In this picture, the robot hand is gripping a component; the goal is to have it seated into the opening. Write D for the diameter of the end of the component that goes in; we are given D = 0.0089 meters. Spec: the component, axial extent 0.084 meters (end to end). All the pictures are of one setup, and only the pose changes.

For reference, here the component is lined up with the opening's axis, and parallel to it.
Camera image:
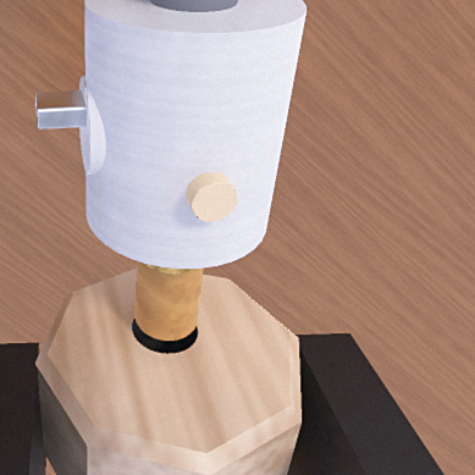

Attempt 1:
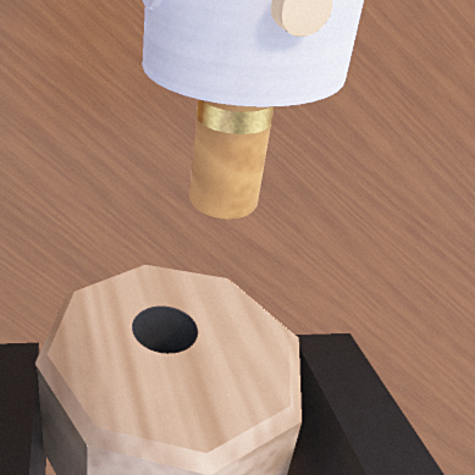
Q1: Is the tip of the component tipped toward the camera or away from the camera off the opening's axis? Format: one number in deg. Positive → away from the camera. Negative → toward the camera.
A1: 0.0
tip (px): (222, 200)
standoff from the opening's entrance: 20.2 mm

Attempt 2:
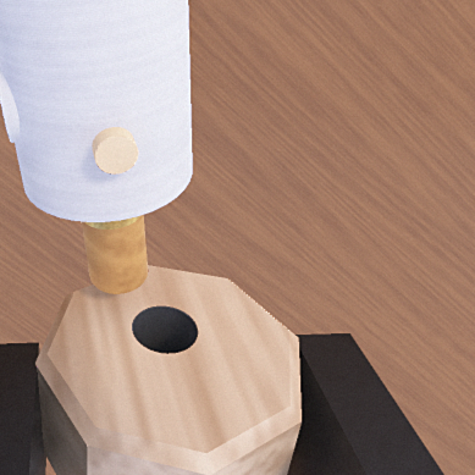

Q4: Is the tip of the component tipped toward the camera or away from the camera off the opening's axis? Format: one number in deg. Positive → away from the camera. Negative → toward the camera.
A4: 2.5
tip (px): (118, 274)
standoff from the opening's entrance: 4.5 mm
